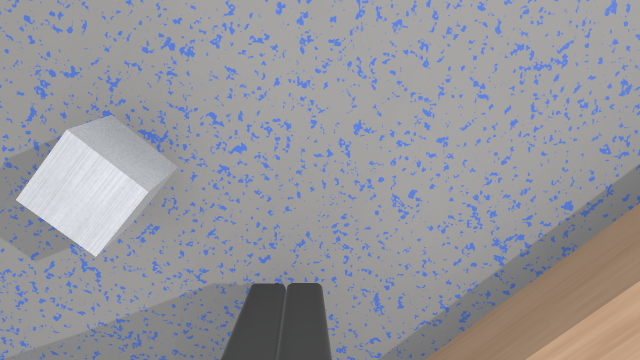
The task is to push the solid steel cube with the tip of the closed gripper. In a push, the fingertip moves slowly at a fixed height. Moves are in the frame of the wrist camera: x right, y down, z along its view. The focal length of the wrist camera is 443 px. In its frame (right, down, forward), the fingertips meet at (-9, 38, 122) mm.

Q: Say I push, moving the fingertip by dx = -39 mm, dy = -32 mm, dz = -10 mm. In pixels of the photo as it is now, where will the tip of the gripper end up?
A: (129, 201)

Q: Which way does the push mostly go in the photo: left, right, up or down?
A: left

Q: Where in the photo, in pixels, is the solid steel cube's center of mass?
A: (104, 182)

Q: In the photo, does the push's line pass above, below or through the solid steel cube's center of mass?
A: Through it

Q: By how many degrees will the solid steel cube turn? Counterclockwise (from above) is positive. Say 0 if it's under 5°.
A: 0

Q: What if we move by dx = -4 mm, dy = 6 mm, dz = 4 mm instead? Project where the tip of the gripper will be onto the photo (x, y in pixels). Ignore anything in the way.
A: (273, 334)

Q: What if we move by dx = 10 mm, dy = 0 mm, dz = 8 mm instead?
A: (322, 309)

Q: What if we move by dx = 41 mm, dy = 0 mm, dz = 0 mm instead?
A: (436, 318)

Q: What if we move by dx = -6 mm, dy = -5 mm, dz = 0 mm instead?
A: (263, 301)
